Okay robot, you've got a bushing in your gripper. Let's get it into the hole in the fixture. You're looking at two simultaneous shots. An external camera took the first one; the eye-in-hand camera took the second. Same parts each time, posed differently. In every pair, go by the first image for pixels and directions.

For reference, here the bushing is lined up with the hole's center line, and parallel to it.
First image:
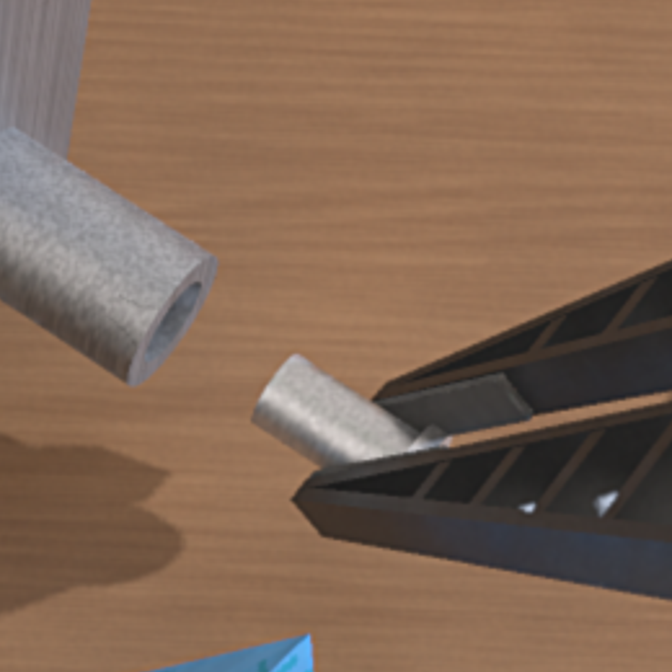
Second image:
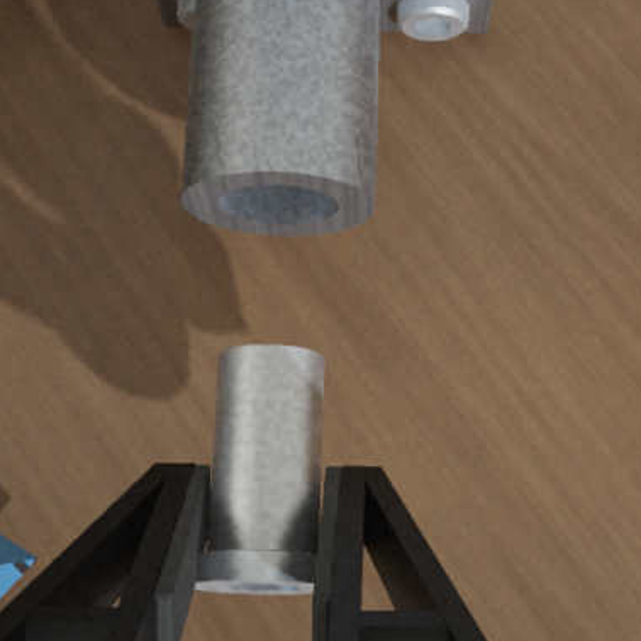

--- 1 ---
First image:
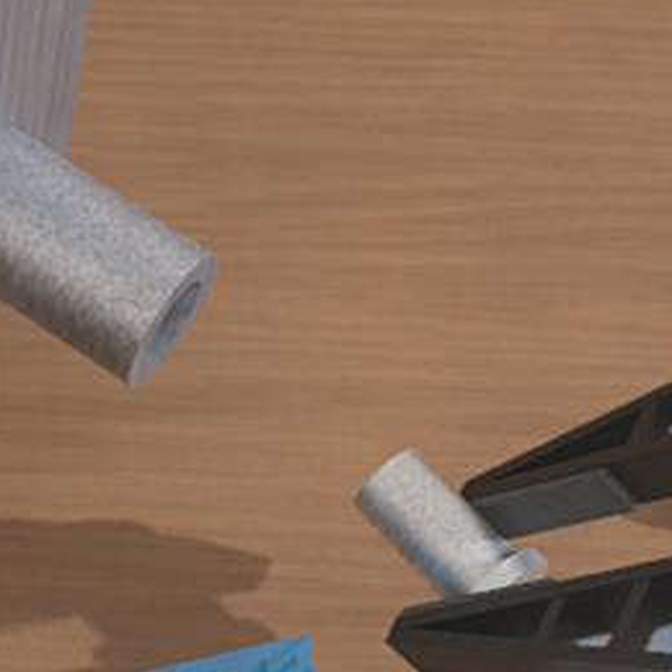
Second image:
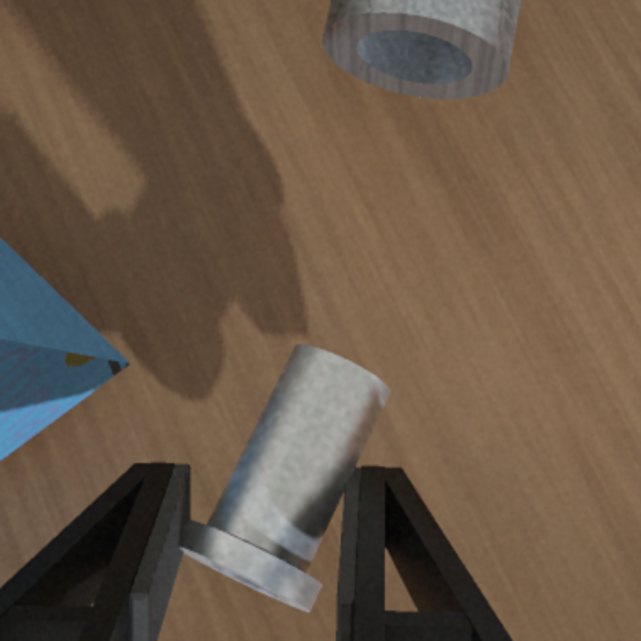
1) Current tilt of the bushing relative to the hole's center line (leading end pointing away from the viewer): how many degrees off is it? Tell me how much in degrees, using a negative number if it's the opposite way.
+7

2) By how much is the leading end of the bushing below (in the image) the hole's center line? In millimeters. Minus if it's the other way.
+1.5

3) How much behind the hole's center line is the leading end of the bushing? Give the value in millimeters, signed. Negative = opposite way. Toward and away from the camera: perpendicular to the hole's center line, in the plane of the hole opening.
+0.8

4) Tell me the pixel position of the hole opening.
(173, 322)

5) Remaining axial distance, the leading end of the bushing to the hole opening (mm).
25.8 mm

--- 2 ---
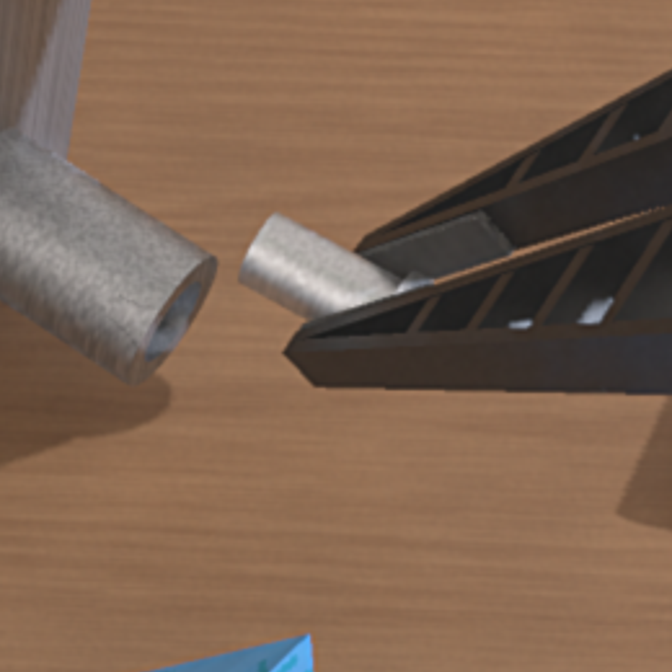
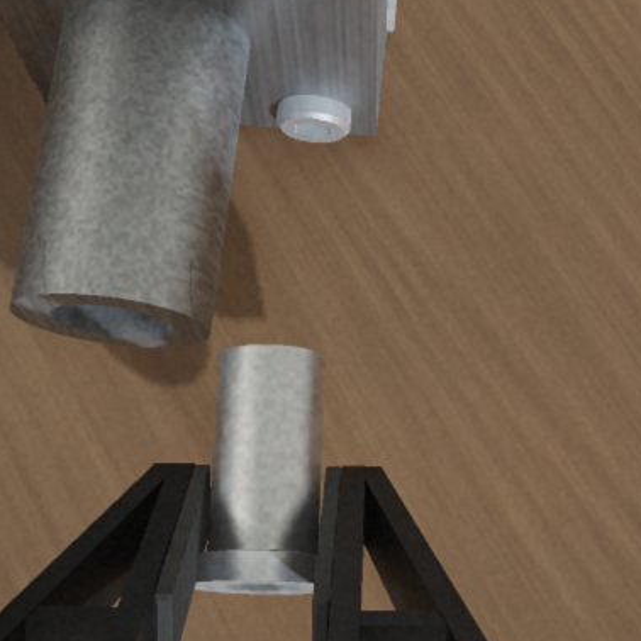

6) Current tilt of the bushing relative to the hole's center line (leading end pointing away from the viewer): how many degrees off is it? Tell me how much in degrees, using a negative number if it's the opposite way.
-2

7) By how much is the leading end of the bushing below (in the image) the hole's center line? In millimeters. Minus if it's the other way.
-10.7

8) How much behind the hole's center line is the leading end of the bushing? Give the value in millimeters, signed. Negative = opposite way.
+6.5

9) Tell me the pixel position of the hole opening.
(173, 322)

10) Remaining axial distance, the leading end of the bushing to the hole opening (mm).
1.6 mm
